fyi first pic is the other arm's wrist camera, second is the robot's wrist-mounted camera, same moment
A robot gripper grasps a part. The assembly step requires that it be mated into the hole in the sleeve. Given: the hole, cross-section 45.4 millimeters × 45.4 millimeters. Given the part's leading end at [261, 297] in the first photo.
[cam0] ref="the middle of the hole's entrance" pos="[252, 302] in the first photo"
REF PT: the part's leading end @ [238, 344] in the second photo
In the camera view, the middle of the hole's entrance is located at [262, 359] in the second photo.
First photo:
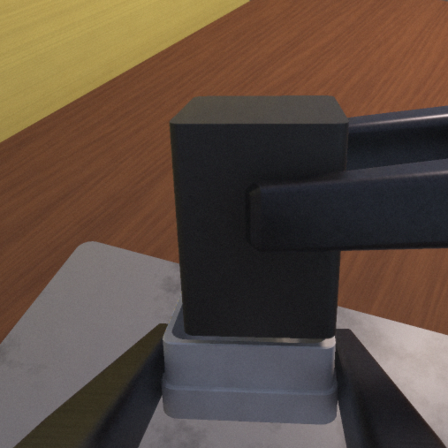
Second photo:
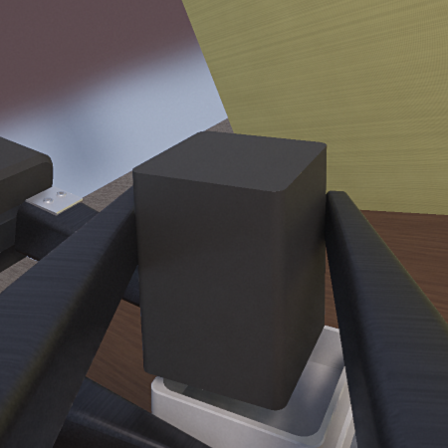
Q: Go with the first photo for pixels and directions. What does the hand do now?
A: Tilt the part's back end 2° to the far side, pivoting on its leading end. Shift the part 3 mm left and 7 mm to the far side. Then guide it straight in.
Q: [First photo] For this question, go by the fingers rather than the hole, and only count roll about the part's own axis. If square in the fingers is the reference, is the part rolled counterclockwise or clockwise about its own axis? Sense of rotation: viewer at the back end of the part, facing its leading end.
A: clockwise
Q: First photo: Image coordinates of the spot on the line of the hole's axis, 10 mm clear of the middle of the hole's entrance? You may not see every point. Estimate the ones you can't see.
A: [252, 274]
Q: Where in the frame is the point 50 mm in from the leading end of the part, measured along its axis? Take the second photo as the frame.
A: [235, 183]
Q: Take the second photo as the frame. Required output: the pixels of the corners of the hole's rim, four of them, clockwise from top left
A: [226, 301], [356, 337], [314, 441], [156, 385]
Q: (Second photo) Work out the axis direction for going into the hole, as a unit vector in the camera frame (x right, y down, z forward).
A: [-0.02, 0.98, 0.21]
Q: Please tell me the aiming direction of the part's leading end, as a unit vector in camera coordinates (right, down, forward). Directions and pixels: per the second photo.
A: [0.02, 0.98, 0.20]
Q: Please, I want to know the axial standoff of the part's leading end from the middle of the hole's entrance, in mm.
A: 5 mm
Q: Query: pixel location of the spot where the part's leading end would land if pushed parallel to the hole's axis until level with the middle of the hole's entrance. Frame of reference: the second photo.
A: [238, 359]
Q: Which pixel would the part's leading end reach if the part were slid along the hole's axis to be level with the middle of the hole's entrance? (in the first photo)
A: [261, 312]
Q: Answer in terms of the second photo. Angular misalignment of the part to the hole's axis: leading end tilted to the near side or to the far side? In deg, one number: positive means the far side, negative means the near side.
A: -1
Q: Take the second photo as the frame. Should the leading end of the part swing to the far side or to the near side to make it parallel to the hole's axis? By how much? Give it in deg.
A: far side, 1°
